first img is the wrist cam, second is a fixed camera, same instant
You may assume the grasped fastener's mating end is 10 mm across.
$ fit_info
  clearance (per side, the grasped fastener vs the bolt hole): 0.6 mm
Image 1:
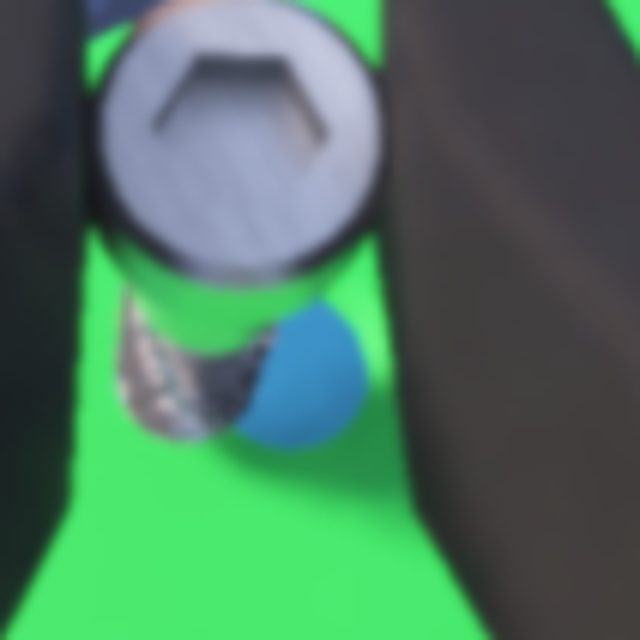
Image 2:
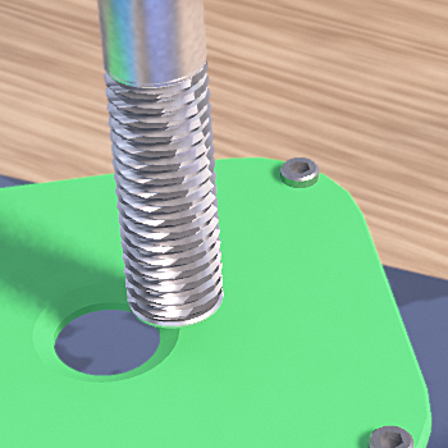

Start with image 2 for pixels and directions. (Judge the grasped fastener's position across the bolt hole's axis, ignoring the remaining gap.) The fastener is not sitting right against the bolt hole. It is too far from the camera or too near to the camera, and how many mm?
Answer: Too near to the camera, by 1.3 mm.
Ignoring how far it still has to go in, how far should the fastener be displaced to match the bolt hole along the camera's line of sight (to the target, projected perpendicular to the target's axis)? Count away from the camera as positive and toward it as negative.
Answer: +1.3 mm
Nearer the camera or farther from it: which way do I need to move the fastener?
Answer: Farther from it.
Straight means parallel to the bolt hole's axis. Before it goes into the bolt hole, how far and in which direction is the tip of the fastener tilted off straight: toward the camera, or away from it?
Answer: 4° toward the camera
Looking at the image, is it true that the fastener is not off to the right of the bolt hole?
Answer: No
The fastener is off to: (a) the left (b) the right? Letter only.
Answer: b
